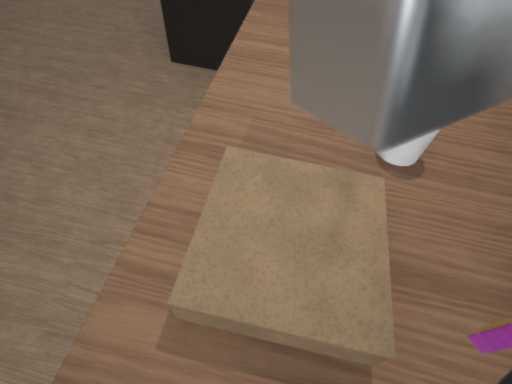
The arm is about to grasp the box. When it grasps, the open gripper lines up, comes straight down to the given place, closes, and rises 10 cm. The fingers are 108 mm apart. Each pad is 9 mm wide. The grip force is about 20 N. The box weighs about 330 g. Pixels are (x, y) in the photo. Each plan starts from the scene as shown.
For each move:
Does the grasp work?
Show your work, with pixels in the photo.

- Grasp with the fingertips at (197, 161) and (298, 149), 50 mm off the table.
Way in: clear.
Between the pads: nothing. They close 4 mm short of it.
Answer: No.

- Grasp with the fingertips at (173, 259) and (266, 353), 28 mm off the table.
Way in: clear.
The fingers overlap it by 18 mm from their tips.
They meet a corner or a slope.
That's too steep for friction to hold.
Answer: No.
